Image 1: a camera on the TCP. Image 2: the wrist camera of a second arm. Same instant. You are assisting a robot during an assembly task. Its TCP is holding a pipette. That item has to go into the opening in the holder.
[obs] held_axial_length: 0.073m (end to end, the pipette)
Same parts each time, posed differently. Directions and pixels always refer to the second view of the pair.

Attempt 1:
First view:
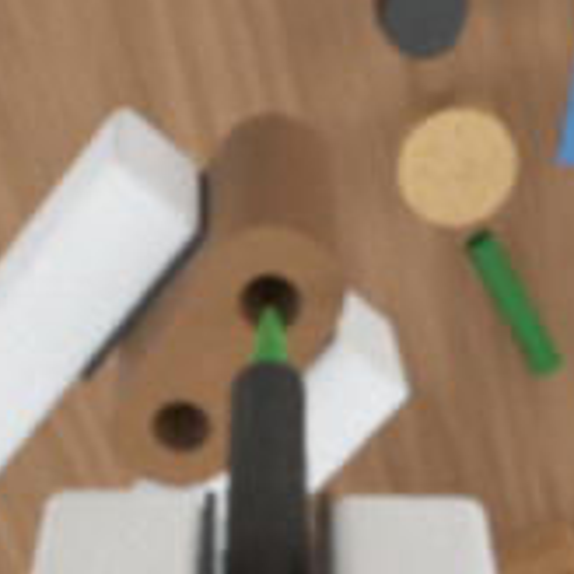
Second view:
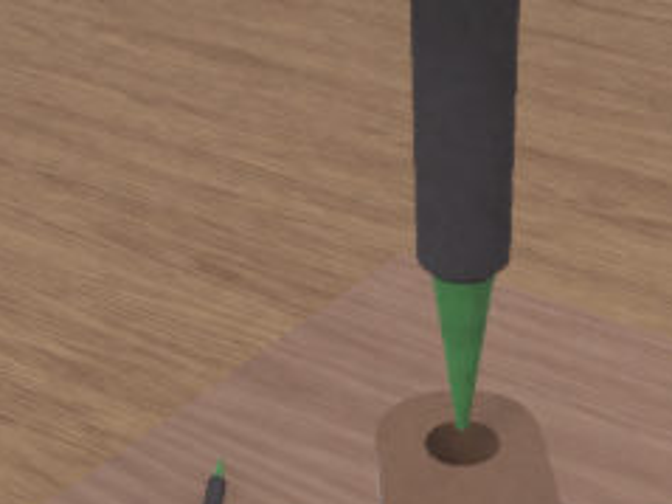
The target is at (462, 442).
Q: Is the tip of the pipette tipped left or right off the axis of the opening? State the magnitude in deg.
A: 0 degrees
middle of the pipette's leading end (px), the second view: (462, 426)

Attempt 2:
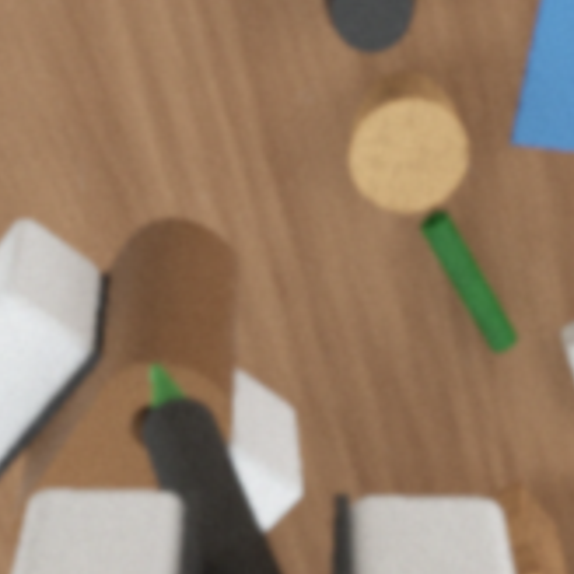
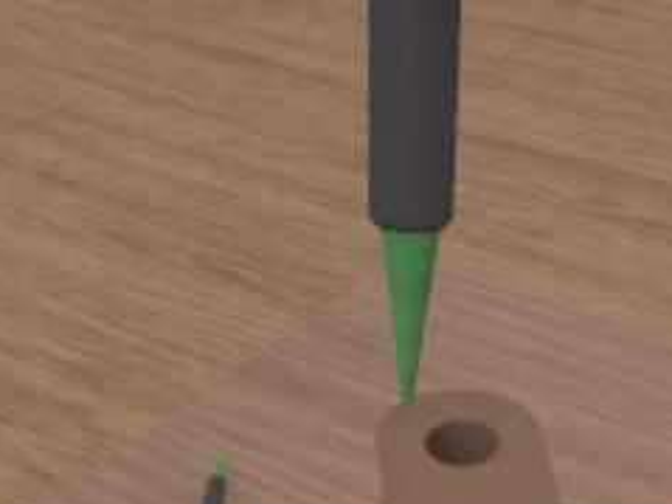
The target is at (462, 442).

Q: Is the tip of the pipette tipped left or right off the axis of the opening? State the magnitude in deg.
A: 3 degrees left
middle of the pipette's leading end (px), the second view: (407, 400)

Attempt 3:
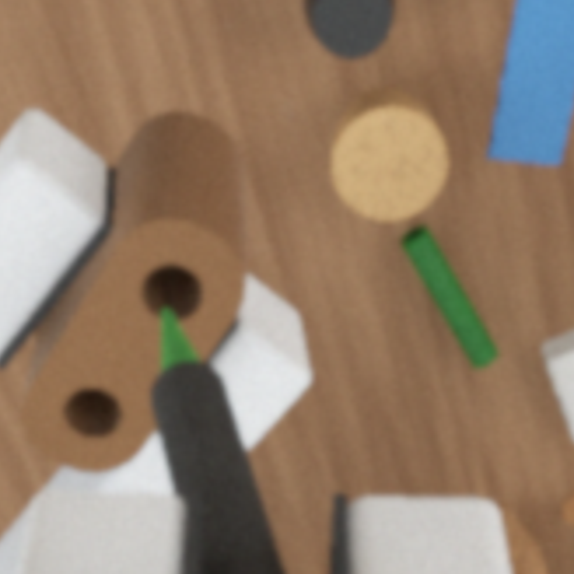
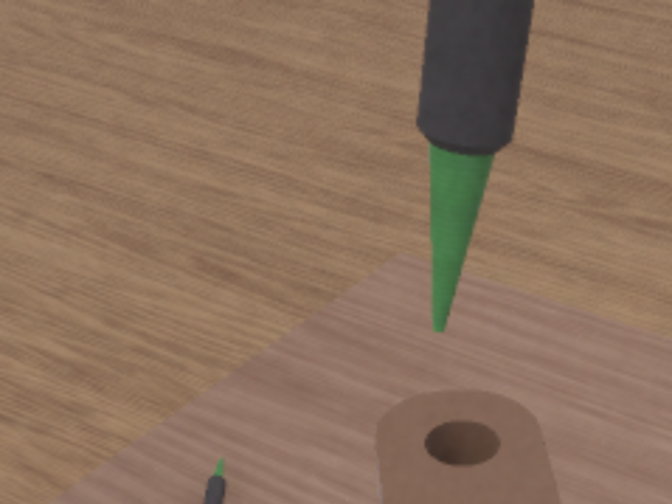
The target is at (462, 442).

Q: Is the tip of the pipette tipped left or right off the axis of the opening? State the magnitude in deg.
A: 8 degrees left
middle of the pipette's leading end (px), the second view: (438, 329)
